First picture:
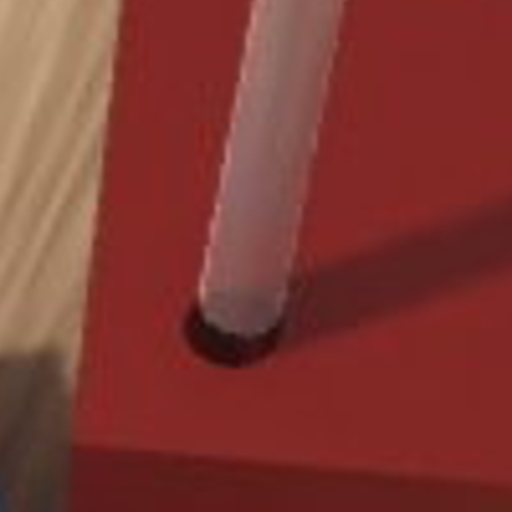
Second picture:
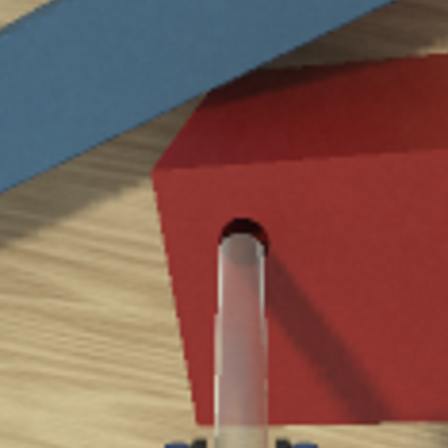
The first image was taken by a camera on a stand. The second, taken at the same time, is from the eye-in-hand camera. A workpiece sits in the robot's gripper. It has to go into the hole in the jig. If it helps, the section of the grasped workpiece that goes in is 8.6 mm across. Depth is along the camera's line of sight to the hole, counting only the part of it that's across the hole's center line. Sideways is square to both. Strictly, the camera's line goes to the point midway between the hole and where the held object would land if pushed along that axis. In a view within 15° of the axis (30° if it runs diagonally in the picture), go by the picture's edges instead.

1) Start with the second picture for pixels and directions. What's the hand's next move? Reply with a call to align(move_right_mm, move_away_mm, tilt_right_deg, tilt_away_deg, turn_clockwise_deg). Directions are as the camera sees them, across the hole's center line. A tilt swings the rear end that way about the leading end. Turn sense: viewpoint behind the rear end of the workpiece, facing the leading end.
align(-0.2, -0.4, -11, 2, 0)
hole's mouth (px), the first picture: x=232, y=328
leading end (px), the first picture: x=238, y=309
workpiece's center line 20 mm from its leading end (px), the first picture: x=266, y=167
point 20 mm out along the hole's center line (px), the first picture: x=242, y=211
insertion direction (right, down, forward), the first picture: [0.00, 0.63, 0.78]
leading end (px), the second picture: x=241, y=251
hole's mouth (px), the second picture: x=244, y=242
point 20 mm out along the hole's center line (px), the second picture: x=223, y=284
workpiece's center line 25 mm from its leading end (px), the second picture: x=241, y=314
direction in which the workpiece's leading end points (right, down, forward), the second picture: [0.00, -0.63, 0.78]
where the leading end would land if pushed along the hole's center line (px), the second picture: x=244, y=244
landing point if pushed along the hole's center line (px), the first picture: x=237, y=329

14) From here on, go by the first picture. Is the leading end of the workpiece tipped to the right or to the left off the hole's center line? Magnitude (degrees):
4.7° left
